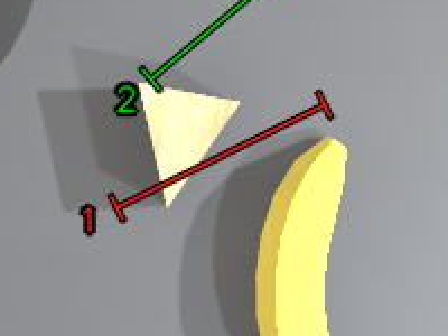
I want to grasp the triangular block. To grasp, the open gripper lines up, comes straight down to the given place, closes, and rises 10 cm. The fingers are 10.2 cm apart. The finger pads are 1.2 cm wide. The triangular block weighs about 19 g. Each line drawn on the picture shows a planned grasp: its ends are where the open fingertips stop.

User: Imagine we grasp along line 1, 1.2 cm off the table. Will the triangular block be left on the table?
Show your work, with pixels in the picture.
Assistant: Open fingertips: [116, 207] and [324, 104]
Way in: clear.
The fingers overlap it by 1.7 cm from their tips.
Width at the pads: 1.7 cm
Once gripped, the pads press on it about 25° from head-on.
Weight: about 19 g
Center of mass: [182, 132], 1.9 cm horizontally from the middle of where it's gripped
The pads can hold that.
Answer: No.
